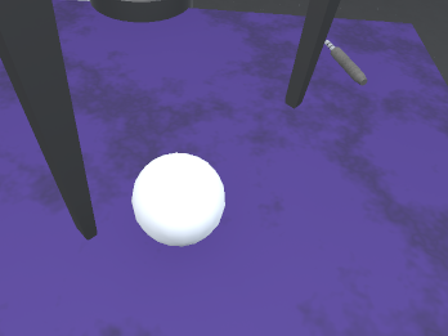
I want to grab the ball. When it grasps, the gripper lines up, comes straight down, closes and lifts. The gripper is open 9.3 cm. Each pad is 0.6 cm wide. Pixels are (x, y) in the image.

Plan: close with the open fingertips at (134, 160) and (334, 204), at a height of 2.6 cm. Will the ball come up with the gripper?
No.
